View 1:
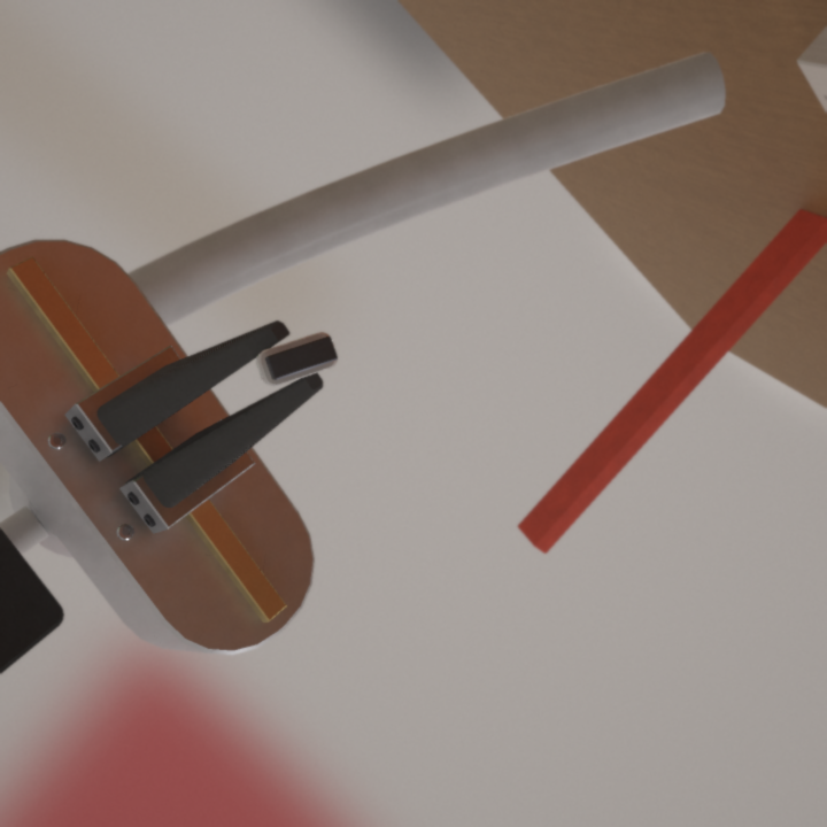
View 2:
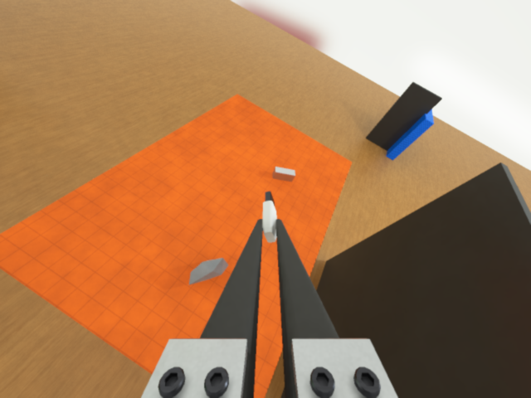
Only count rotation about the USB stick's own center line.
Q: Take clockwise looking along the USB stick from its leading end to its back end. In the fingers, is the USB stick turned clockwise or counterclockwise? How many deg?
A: Clockwise, 16°
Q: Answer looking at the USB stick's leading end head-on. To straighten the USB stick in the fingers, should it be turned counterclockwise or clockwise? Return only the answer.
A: Counterclockwise
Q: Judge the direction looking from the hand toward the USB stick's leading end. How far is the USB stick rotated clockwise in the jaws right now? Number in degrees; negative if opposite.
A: -16
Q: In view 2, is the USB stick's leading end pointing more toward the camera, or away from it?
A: Away
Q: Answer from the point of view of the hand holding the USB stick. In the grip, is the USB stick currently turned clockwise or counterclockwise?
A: Counterclockwise
